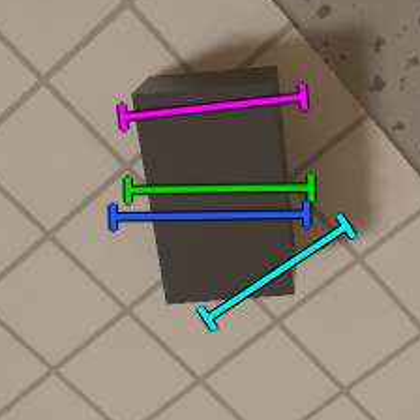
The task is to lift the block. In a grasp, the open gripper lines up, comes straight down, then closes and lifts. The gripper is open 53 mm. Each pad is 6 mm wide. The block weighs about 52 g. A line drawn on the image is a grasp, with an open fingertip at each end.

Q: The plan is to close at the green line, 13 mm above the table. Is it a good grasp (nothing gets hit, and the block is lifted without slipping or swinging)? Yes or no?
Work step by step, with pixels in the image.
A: Open fingertips: [128, 190] and [311, 187]
Way in: clear.
The fingers overlap it by 12 mm from their tips.
Width at the pads: 37 mm
Once gripped, the pads press on it head-on.
Weight: about 52 g
Center of mass: [221, 185], 1 mm horizontally from the middle of where it's gripped
The pads can hold that.
Answer: Yes
